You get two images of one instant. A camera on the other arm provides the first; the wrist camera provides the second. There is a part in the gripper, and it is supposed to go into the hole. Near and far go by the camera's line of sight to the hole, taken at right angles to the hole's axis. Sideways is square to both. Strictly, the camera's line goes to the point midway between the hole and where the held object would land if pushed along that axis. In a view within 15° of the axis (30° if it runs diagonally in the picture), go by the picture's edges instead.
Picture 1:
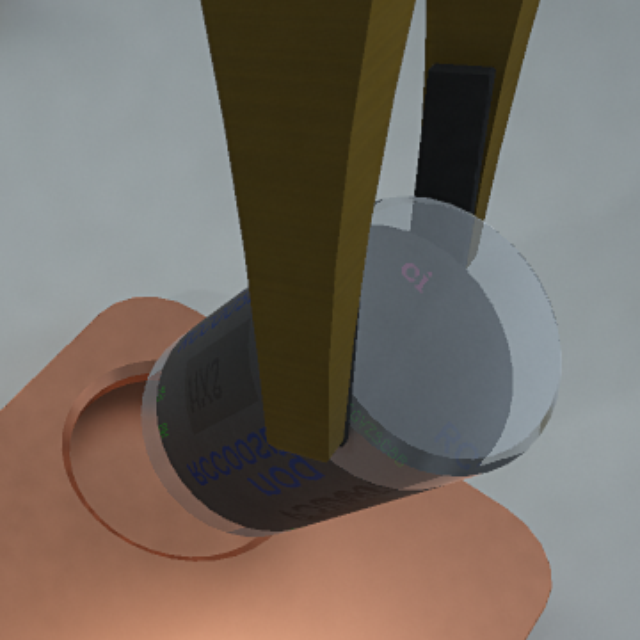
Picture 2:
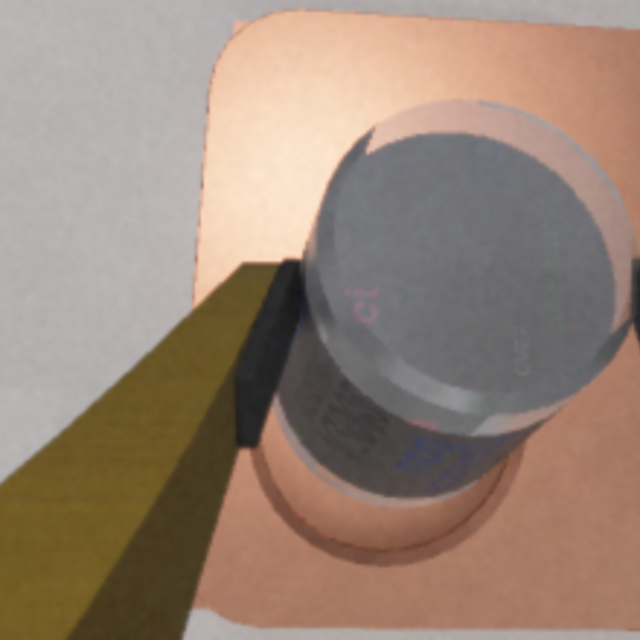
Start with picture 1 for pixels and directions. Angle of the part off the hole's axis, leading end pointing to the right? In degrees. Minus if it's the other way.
-18
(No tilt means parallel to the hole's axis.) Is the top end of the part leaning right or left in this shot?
Right.
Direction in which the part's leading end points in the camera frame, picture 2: [-0.24, 0.51, 0.83]
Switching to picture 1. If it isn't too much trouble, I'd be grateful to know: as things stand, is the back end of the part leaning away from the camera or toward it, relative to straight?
Toward
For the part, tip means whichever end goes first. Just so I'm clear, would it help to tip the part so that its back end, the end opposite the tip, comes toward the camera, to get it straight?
No
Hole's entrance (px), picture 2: [389, 417]
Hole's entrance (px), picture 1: [179, 454]
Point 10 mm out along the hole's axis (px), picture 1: [192, 428]
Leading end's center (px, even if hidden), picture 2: [396, 375]
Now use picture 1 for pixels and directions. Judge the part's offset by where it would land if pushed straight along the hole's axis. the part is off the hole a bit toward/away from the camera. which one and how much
toward, 1.4 mm
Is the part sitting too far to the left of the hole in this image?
No
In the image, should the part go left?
Yes
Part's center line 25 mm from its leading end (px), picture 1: [312, 393]
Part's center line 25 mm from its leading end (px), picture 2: [429, 325]
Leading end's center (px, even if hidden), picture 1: [238, 430]
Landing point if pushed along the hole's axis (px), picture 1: [212, 476]
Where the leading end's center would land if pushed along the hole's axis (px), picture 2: [390, 370]
